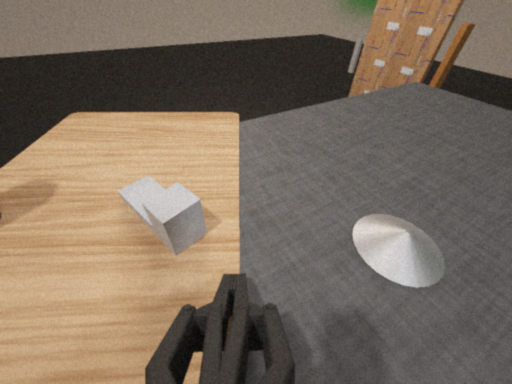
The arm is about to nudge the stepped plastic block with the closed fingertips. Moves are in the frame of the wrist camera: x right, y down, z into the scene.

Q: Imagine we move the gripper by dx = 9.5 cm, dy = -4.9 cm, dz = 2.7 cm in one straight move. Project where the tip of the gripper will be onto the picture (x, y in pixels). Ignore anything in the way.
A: (345, 216)

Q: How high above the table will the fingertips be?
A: 2.7 cm

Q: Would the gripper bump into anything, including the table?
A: No
